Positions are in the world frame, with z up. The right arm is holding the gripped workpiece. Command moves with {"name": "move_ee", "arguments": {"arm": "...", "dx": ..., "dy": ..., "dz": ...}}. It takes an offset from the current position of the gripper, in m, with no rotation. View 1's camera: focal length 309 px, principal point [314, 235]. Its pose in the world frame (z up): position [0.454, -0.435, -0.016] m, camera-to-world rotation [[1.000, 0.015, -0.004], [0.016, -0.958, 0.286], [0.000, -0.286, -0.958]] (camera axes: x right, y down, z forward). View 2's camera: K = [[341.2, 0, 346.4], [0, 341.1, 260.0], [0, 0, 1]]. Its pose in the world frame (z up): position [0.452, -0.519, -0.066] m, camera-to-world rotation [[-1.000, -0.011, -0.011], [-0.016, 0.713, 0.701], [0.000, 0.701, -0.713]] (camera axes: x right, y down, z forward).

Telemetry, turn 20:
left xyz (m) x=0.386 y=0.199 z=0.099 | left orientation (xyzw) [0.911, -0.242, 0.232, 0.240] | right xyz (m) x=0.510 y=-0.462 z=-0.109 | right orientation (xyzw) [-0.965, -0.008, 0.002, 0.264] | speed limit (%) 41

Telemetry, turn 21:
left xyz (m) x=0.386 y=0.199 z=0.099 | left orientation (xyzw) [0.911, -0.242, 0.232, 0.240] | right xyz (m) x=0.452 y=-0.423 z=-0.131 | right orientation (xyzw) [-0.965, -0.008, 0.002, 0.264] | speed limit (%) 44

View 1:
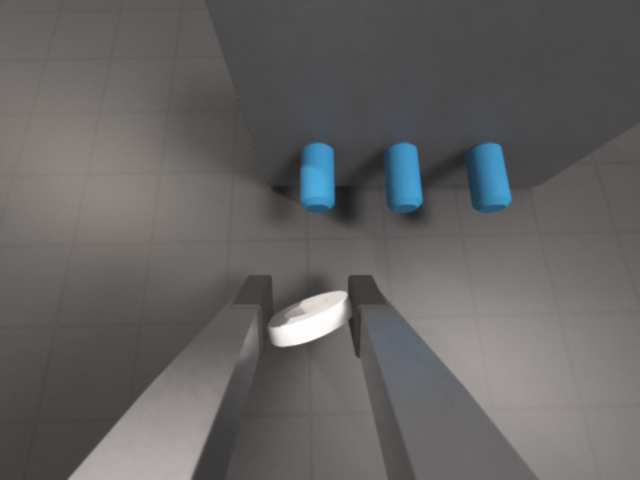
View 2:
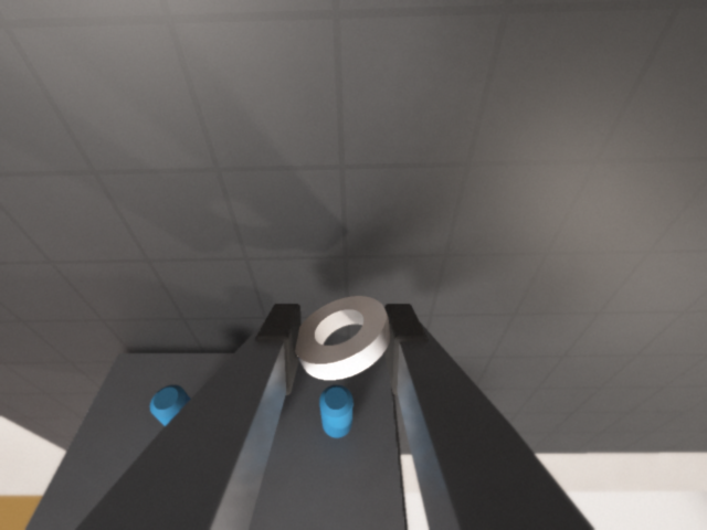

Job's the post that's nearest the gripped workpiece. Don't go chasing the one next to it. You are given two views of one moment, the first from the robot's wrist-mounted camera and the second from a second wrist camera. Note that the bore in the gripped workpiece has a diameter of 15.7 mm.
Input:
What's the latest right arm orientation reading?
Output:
[-0.965, -0.008, 0.002, 0.264]

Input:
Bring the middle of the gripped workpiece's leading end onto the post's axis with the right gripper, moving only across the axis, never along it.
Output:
{"name": "move_ee", "arguments": {"arm": "right", "dx": 0.004, "dy": 0.000, "dz": 0.002}}
